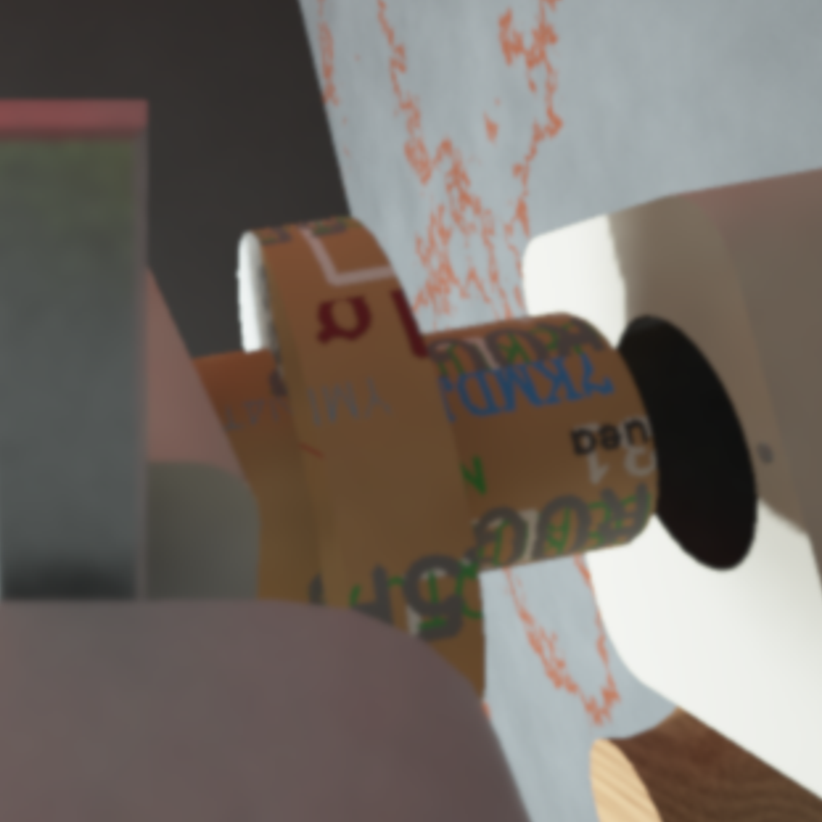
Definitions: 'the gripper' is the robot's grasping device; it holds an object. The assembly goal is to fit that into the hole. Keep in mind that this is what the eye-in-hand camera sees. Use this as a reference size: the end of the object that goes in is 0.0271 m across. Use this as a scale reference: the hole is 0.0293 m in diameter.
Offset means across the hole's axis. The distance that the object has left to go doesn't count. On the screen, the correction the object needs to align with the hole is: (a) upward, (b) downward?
(b) downward
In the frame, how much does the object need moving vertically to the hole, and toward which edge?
3.4 mm, toward the bottom edge
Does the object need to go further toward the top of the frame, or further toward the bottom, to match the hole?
Further toward the bottom
